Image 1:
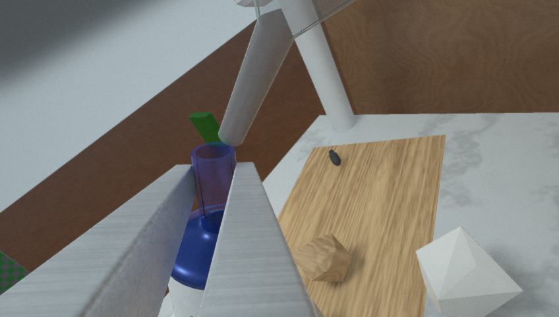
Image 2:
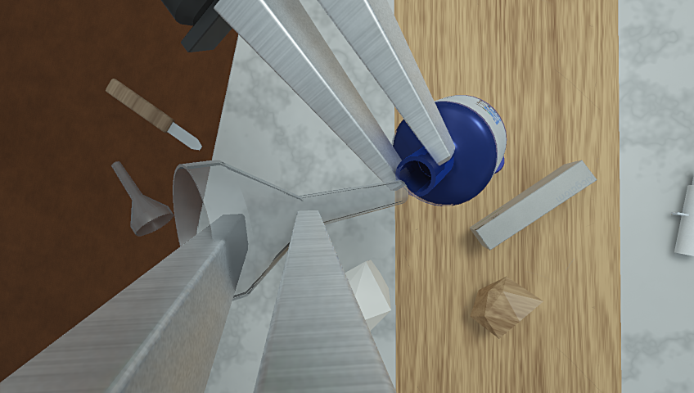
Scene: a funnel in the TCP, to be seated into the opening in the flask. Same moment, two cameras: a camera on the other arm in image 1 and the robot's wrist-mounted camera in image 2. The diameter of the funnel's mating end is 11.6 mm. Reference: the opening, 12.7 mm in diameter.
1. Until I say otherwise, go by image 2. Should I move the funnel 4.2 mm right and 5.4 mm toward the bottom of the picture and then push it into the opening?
Not yet. That move goes the wrong way. Tilt the funnel's rear end 29 degrees right, pivoting on its tip. Move the funnel 4.2 mm right and 5.4 mm toward the top of the picture. Then guide it straight in.
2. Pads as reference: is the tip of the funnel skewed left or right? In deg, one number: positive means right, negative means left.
+58
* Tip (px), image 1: [230, 136]
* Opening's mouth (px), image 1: [213, 151]
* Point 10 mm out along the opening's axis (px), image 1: [210, 125]
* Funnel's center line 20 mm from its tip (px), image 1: [248, 93]
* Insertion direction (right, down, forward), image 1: [0.01, 0.89, 0.46]
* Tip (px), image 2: [400, 191]
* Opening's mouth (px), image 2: [415, 176]
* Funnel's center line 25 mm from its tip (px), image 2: [346, 203]
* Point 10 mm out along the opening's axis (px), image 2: [407, 183]
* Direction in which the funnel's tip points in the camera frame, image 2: [0.82, -0.17, 0.55]
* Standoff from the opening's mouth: 4.6 mm
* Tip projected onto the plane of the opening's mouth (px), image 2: [404, 188]
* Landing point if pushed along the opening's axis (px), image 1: [231, 148]
